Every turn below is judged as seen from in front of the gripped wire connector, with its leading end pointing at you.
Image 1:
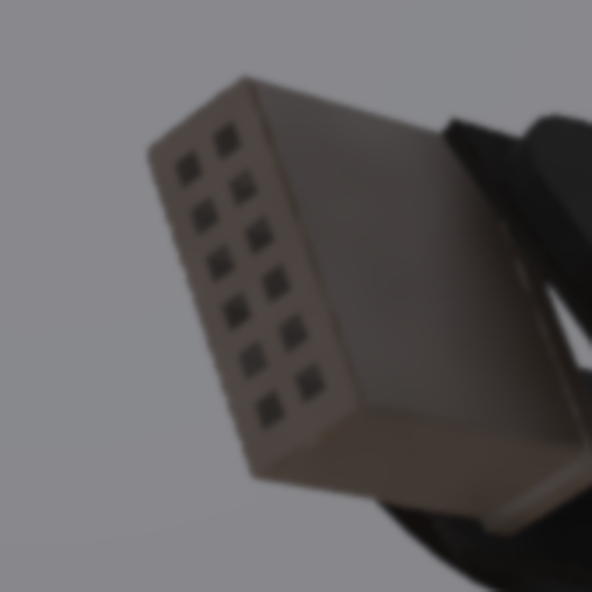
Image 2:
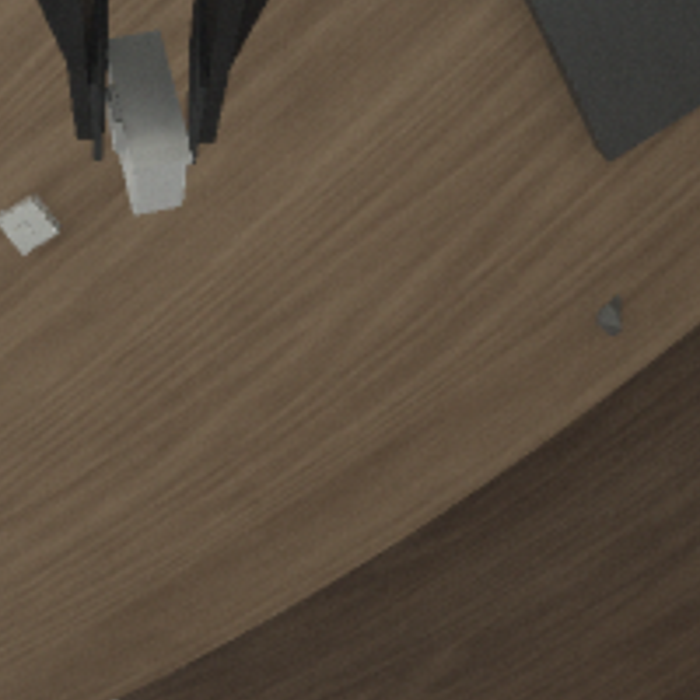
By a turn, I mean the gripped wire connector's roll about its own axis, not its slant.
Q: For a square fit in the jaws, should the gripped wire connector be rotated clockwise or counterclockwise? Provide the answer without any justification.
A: Counterclockwise
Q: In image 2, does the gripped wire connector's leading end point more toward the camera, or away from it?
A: Away
